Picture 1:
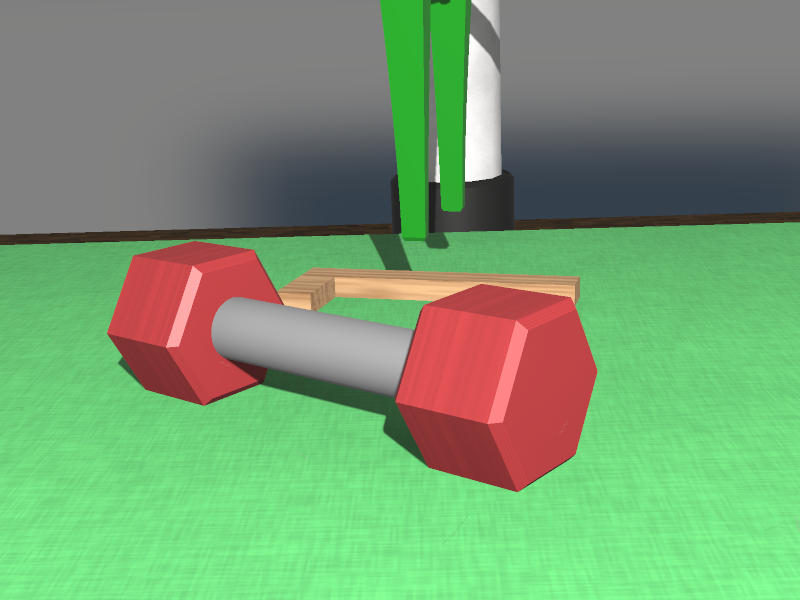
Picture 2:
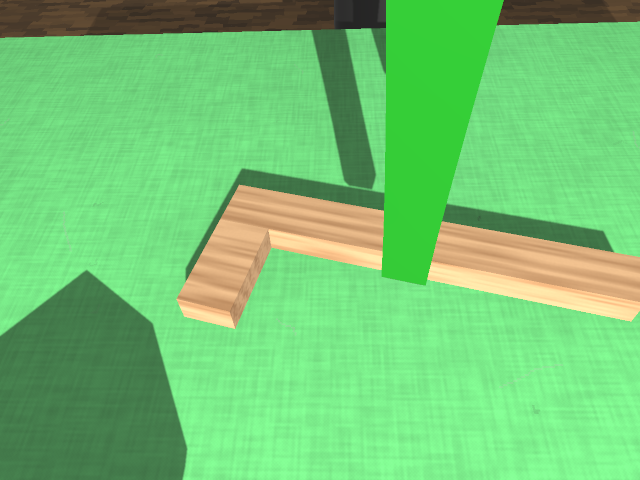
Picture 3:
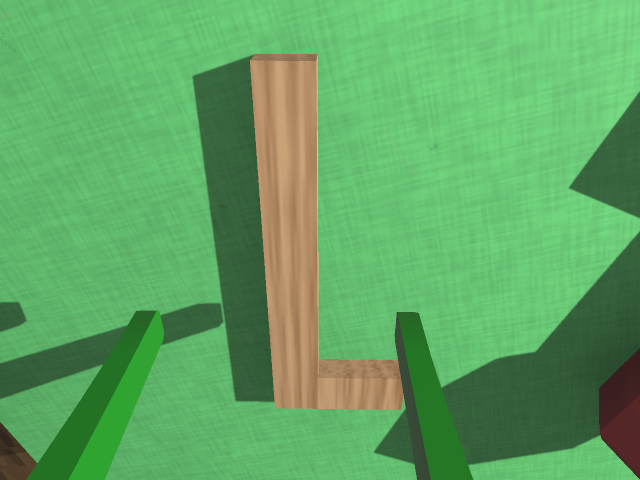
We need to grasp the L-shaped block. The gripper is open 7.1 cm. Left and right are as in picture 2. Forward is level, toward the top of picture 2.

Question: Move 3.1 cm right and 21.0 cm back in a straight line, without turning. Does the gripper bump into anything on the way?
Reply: Yes.
